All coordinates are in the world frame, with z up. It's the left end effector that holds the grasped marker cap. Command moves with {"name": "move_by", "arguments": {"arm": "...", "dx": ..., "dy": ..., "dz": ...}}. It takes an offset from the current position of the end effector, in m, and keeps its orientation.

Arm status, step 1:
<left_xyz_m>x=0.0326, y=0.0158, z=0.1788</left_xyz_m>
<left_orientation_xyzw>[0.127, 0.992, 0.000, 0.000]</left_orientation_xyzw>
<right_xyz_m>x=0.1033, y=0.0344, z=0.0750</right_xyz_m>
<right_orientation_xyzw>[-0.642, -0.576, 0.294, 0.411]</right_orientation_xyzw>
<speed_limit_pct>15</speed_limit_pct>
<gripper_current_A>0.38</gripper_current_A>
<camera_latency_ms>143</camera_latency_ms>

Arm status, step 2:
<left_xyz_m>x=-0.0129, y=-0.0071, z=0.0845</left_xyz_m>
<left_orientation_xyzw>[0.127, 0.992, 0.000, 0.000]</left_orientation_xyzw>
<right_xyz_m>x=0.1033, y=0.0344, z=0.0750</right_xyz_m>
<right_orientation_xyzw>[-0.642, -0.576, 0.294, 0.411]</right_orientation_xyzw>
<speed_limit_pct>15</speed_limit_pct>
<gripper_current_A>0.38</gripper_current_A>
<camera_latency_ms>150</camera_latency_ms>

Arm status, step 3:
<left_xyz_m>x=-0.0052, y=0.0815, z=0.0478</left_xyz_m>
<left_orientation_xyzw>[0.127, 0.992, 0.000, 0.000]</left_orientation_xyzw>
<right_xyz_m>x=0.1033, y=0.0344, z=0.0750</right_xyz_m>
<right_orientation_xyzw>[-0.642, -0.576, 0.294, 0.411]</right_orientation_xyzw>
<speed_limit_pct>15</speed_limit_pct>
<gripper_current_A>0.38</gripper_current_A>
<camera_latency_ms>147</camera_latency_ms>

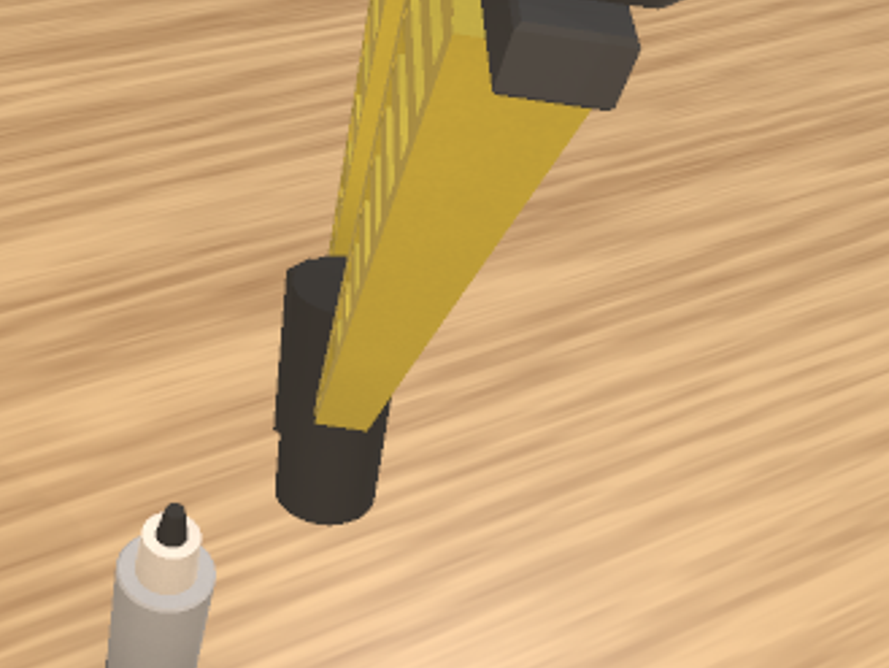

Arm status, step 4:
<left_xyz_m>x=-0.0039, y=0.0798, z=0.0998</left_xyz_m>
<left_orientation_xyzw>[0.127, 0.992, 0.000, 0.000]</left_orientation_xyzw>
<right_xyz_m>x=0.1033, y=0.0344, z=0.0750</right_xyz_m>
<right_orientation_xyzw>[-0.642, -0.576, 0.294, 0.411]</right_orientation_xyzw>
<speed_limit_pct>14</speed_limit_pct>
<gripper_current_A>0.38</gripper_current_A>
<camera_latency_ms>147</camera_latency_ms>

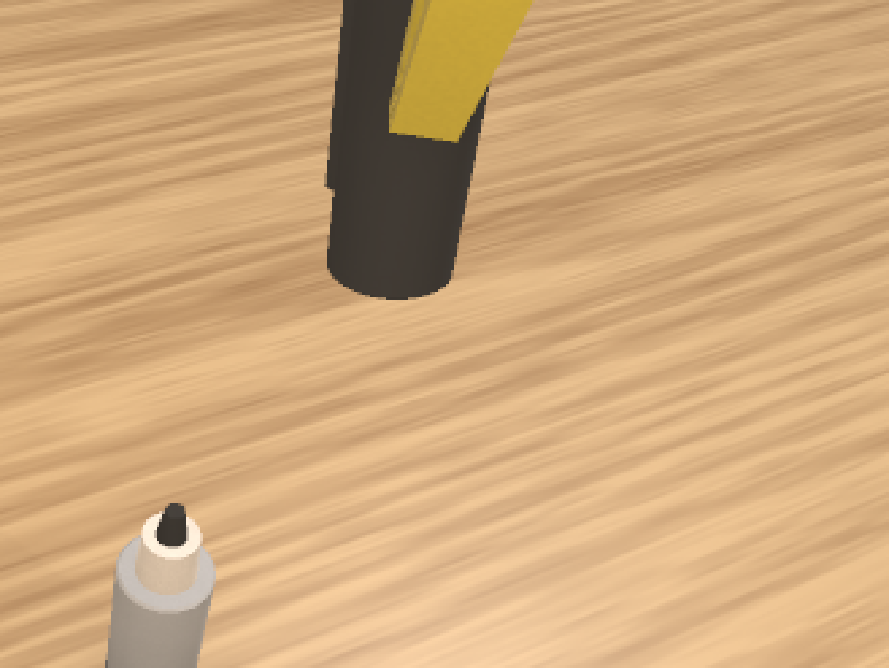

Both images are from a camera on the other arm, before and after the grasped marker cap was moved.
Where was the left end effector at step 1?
x=0.0326, y=0.0158, z=0.1788
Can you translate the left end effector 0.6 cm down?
{"name": "move_by", "arguments": {"arm": "left", "dx": 0.0000, "dy": 0.0000, "dz": -0.0060}}
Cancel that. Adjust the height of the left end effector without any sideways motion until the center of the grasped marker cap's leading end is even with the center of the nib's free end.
{"name": "move_by", "arguments": {"arm": "left", "dx": 0.0000, "dy": 0.0000, "dz": -0.0600}}
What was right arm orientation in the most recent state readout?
[-0.642, -0.576, 0.294, 0.411]
